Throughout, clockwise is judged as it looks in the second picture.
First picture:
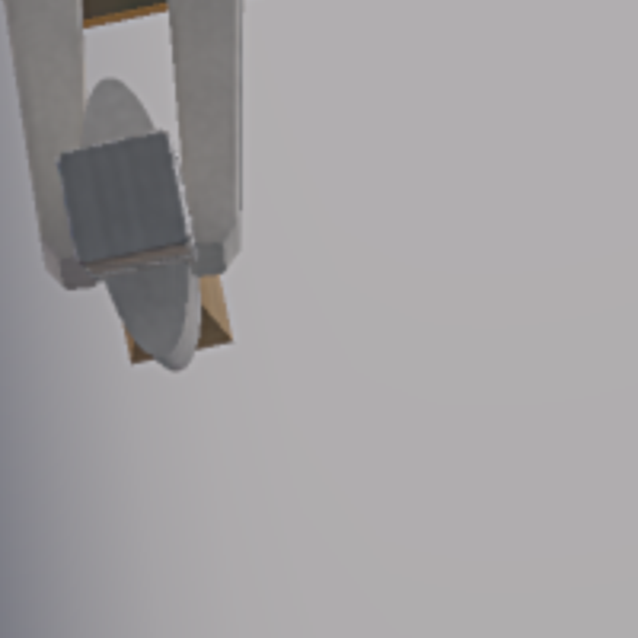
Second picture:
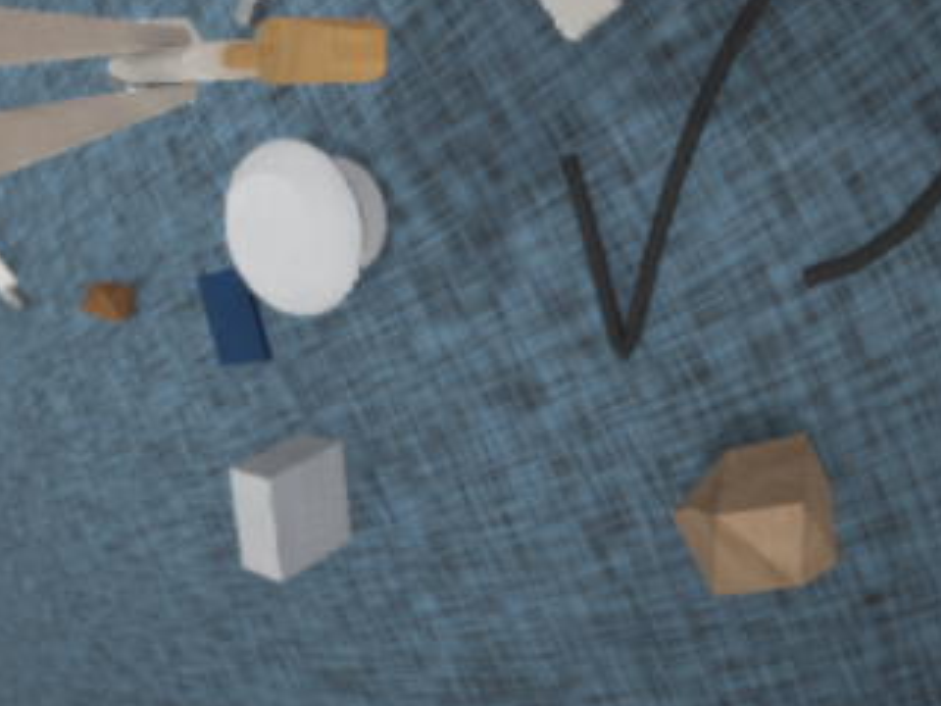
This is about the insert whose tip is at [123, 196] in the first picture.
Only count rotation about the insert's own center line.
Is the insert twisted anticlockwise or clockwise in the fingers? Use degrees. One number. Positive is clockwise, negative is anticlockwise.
6.6
